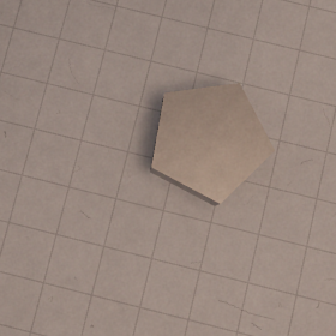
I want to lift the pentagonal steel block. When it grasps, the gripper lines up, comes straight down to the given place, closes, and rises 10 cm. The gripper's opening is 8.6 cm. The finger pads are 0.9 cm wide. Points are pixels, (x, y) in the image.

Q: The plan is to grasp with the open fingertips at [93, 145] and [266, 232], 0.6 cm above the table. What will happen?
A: It's held firmly, and lifts cleanly.
